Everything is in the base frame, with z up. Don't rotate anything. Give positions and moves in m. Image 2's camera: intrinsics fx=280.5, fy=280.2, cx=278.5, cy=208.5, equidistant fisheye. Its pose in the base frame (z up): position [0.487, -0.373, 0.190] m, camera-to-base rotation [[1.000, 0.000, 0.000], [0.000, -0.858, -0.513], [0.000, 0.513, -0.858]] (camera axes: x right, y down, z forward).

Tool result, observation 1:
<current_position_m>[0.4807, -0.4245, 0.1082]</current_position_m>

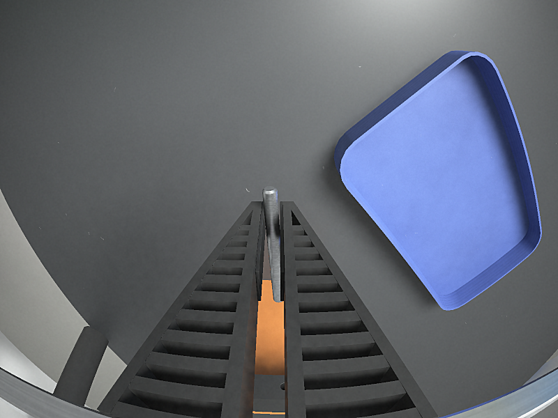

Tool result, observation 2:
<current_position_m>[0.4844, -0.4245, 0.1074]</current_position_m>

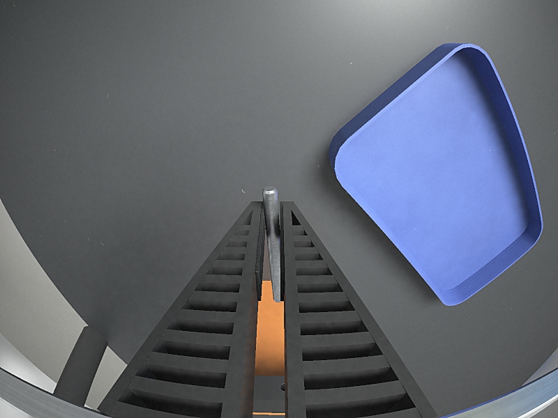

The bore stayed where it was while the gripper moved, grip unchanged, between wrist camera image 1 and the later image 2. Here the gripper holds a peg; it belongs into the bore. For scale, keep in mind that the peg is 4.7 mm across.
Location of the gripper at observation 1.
[0.4807, -0.4245, 0.1082]

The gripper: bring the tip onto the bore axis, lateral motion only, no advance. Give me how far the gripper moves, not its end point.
[0.0035, 0.0000, 0.0049]
